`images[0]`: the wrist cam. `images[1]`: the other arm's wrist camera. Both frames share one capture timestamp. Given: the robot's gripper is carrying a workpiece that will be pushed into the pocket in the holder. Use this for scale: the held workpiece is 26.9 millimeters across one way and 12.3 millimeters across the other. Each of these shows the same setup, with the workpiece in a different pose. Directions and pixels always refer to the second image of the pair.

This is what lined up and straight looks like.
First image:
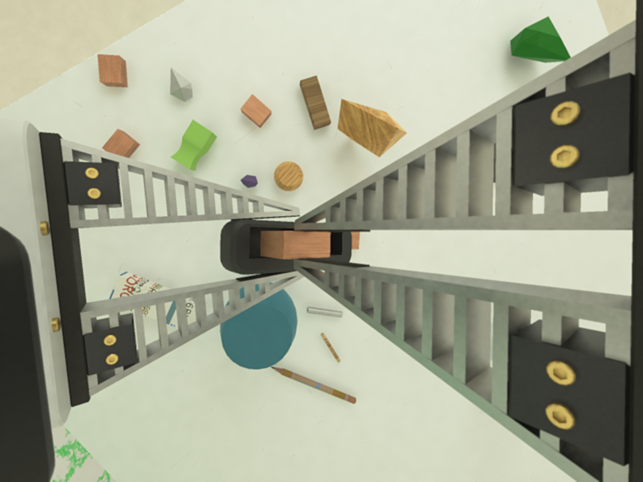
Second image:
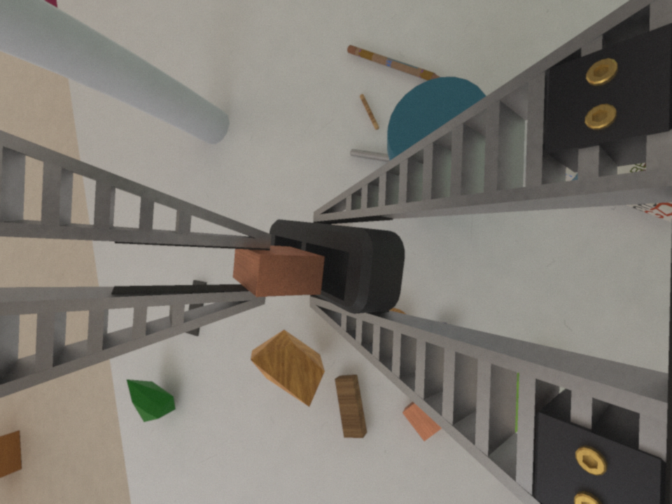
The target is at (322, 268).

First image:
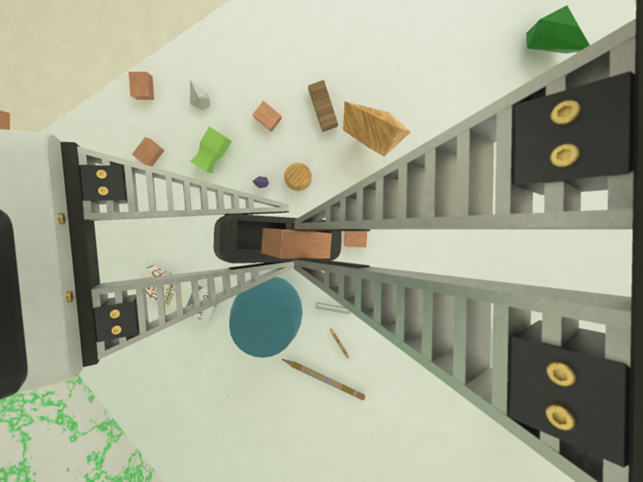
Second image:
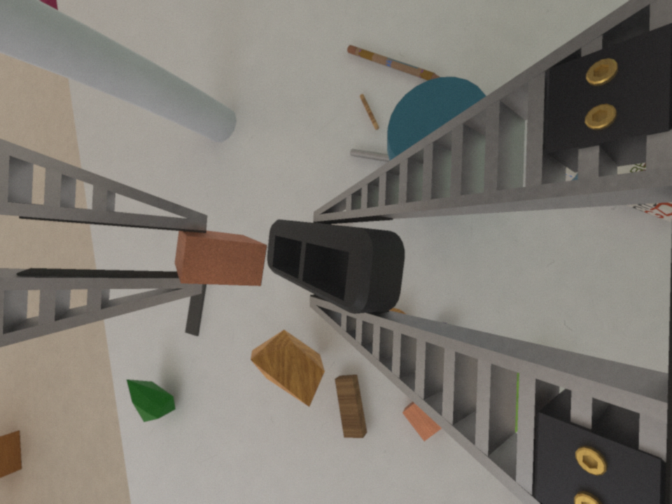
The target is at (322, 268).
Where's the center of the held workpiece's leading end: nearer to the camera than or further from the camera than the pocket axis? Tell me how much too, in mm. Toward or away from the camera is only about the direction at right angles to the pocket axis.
1.7 mm further
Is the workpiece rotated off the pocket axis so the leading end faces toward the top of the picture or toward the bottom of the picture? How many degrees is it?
3° down
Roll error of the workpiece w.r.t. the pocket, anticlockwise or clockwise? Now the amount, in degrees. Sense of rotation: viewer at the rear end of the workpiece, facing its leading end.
1° clockwise
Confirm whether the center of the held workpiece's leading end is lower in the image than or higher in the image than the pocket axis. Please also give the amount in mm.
3.2 mm higher
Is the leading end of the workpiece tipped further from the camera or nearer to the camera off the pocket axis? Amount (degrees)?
1° nearer
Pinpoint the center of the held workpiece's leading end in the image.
(251, 257)

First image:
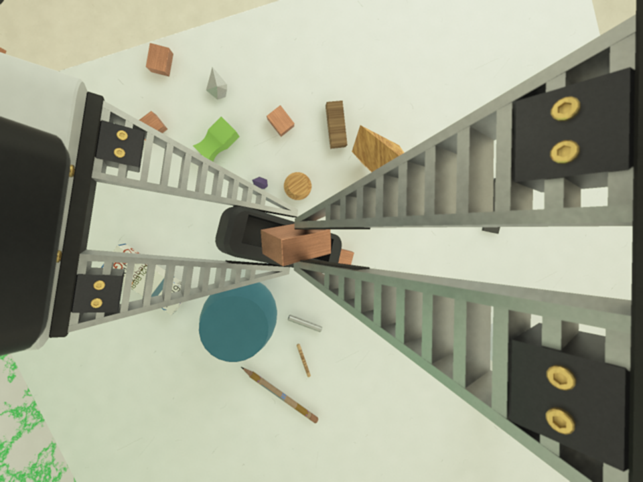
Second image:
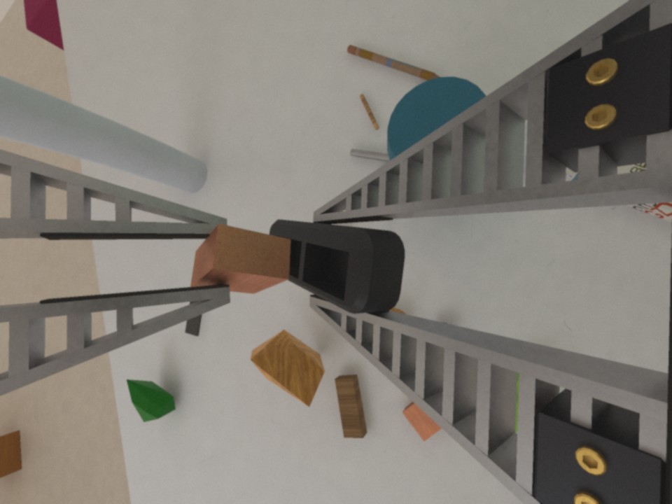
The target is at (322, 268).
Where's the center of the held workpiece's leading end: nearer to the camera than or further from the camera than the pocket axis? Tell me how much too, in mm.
2.0 mm nearer
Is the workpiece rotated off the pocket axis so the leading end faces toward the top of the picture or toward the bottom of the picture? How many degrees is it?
8° down
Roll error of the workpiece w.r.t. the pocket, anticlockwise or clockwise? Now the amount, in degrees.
23° anticlockwise
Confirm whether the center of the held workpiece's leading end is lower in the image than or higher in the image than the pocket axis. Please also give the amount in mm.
0.4 mm lower
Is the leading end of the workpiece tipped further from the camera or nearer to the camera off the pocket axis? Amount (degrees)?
2° further
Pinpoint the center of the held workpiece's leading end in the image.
(271, 268)

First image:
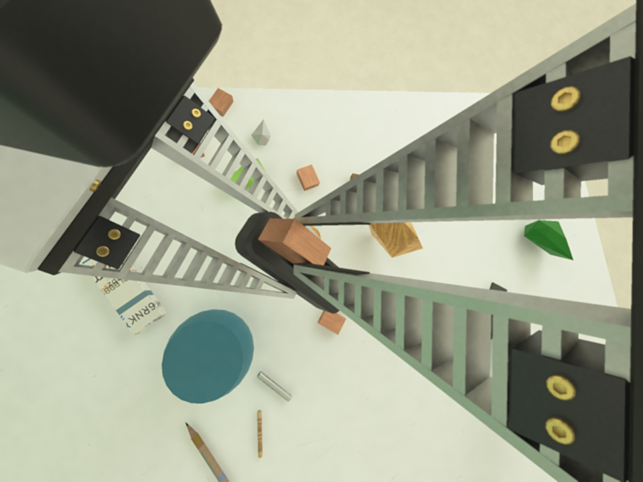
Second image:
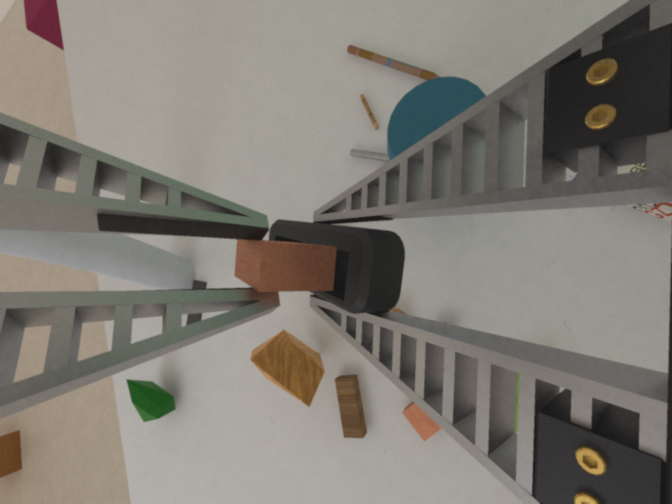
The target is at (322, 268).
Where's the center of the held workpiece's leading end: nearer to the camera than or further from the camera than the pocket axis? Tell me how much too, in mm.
12.4 mm nearer
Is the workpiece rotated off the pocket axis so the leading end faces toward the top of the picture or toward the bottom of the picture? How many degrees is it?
1° down
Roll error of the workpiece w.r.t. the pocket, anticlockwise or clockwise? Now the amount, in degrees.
3° anticlockwise
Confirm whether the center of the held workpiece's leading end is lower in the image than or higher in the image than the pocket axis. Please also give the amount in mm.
1.5 mm higher
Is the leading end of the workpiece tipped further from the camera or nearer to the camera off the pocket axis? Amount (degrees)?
2° nearer
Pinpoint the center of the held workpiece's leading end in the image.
(313, 263)

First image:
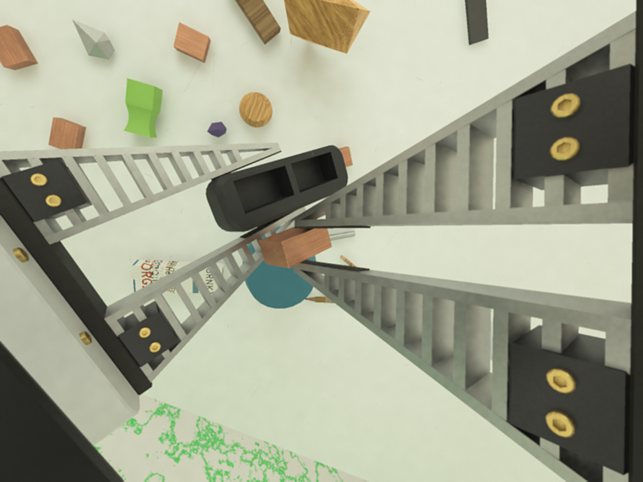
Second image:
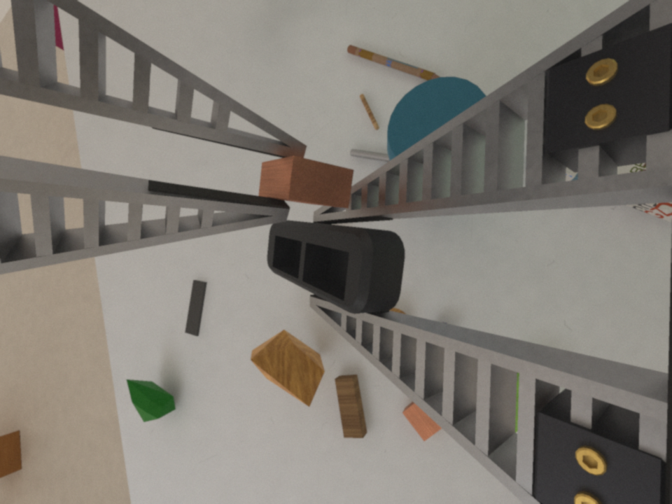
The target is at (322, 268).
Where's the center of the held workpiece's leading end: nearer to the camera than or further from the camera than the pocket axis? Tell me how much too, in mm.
2.0 mm nearer
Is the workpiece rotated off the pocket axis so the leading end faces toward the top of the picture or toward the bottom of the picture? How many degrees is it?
0°
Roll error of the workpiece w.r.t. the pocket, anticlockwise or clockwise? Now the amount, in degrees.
3° clockwise
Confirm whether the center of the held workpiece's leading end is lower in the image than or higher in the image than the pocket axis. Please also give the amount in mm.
29.1 mm higher
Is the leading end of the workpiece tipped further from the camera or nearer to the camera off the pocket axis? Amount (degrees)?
0°
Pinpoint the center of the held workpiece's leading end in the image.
(329, 188)
